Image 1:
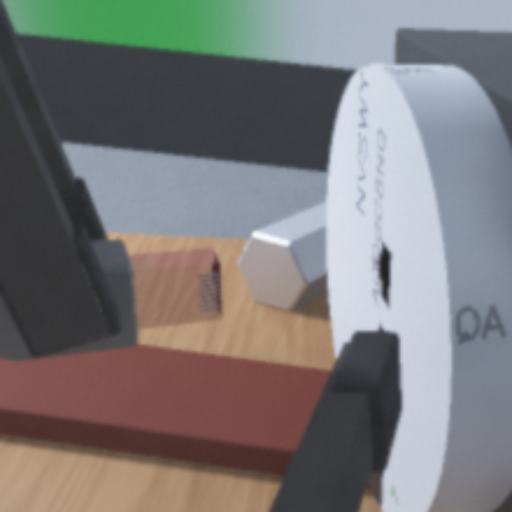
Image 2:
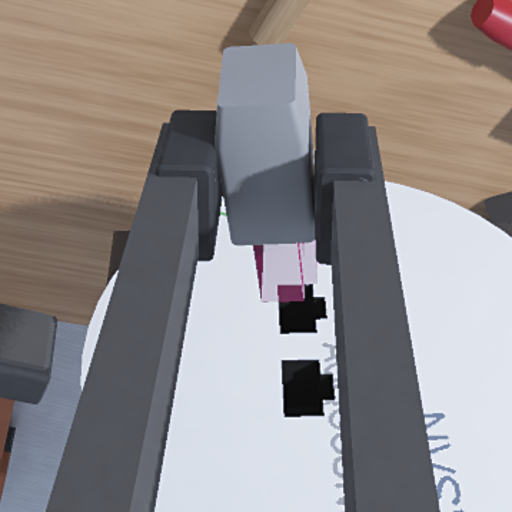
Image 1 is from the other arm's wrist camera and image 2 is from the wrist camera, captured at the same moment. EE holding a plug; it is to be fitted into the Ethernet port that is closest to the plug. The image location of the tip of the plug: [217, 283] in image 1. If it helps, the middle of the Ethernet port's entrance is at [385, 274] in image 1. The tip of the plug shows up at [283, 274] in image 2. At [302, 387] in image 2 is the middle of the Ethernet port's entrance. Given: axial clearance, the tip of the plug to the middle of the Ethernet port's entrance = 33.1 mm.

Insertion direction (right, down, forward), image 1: [0.93, -0.09, 0.36]
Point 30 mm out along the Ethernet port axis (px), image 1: [233, 285]
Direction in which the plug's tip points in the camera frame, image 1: [0.89, -0.12, 0.44]
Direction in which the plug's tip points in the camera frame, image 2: [0.10, 0.78, 0.62]
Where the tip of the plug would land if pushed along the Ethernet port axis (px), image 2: [281, 398]
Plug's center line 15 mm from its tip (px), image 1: [131, 292]
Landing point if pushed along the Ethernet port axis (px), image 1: [391, 272]

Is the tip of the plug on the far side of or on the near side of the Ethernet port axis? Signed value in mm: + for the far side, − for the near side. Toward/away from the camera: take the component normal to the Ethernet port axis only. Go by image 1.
-4.4

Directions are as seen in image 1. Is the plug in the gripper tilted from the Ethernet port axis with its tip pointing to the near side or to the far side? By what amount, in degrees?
Far side, 5°

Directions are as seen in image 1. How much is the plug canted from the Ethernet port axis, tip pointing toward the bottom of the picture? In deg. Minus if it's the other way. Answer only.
-2
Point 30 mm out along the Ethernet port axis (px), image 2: [305, 276]
